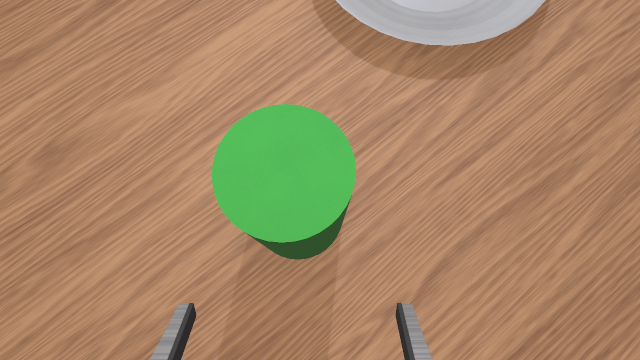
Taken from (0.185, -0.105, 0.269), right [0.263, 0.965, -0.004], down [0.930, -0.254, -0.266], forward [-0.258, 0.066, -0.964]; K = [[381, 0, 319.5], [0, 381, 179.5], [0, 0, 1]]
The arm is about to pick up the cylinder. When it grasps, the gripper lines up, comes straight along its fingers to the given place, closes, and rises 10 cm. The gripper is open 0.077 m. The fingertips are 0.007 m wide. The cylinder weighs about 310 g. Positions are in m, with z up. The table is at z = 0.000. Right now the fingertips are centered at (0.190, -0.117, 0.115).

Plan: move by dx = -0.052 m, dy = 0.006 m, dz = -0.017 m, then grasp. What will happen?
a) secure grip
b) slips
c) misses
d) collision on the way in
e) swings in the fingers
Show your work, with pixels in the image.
Open fingertips: (199, 189) and (366, 189)
Their height above the table: 0.099 m
Way in: clear.
The fingers overlap it by 0.019 m from their tips.
Width at the pads: 0.061 m
Once gripped, the pads press on it about 5° from head-on.
Weight: about 310 g
Center of mass: (292, 197)
The pads can hold that.
Answer: a

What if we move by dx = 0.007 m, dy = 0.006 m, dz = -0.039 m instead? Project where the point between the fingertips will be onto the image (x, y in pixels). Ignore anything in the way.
(317, 315)

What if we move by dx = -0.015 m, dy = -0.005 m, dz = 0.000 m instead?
(274, 274)
